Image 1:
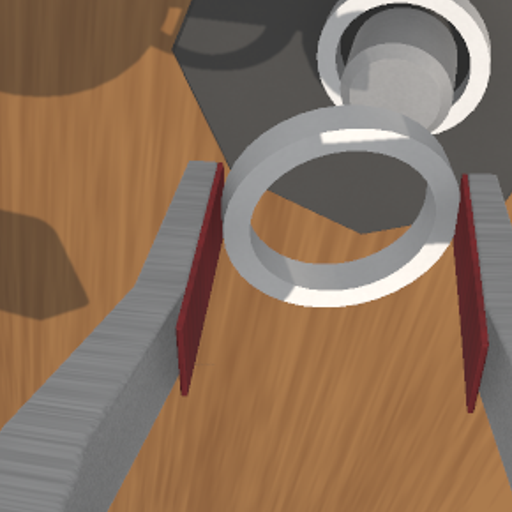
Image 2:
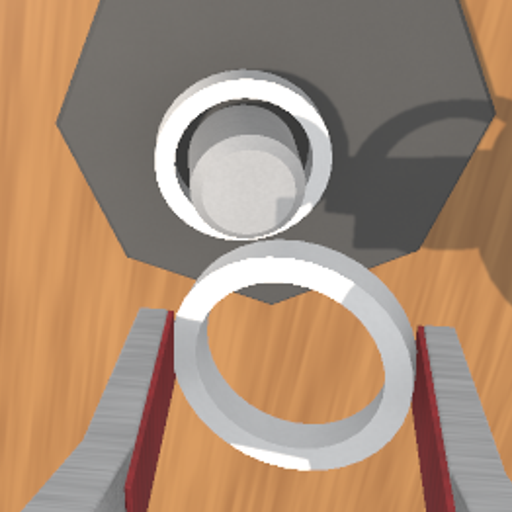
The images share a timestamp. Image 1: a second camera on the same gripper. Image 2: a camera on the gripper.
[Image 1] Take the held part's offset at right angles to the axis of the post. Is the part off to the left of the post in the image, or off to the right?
It's off to the left.

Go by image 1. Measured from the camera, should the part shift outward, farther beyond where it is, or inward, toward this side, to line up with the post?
Outward

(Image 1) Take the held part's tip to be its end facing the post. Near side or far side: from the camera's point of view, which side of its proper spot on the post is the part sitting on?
Near side

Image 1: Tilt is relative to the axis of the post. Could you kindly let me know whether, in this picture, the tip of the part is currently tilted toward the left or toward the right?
The tip is tilted toward the left.

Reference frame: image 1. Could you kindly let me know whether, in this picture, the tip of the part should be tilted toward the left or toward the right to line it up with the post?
The tip should be tilted toward the right.
